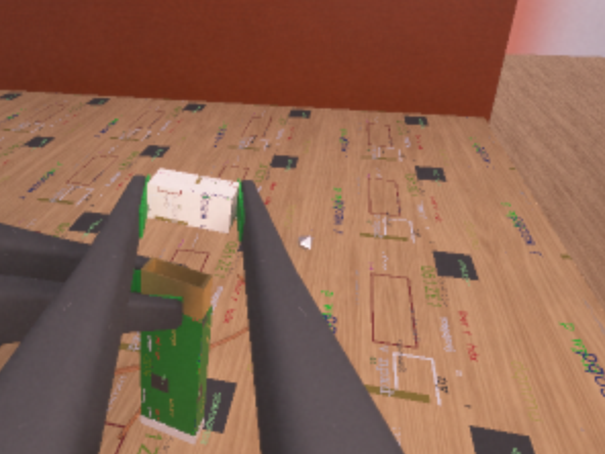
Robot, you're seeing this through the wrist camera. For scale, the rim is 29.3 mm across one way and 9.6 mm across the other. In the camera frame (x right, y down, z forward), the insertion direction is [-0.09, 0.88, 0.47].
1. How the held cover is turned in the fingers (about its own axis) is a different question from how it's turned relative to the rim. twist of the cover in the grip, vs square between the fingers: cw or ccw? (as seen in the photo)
cw
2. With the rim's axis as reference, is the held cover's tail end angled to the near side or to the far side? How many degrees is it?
0°
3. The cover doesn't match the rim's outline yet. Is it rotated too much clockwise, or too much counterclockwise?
It's rotated too much counterclockwise.
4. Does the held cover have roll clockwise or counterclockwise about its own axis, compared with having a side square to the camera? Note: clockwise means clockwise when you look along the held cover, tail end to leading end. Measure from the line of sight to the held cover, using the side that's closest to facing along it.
Clockwise
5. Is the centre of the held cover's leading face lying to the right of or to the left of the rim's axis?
Right
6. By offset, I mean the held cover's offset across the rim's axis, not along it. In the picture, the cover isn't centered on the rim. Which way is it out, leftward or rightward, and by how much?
Rightward, 6 mm
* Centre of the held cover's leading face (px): (192, 216)
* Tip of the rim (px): (177, 272)
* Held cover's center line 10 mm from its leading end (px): (193, 195)
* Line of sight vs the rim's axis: 50°
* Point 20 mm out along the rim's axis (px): (178, 234)
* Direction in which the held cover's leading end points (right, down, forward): [-0.09, 0.88, 0.47]
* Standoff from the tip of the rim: 2.8 cm
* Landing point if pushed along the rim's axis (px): (190, 270)
